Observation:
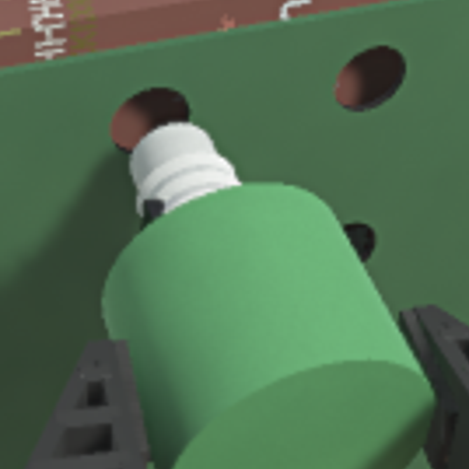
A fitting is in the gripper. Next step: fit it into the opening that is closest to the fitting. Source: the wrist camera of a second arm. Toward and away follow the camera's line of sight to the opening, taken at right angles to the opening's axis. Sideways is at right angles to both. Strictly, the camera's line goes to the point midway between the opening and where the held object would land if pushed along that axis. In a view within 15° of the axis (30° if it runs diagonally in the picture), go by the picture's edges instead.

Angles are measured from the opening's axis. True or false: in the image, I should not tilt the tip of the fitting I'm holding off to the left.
False

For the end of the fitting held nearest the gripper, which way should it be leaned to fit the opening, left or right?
right

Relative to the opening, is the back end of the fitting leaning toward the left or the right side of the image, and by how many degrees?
Toward the left side, 4 degrees

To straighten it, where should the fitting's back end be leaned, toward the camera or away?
It should be leaned toward the camera.

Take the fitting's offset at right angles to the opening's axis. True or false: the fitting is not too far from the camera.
False

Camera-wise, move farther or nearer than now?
Nearer

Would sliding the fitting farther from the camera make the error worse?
Yes
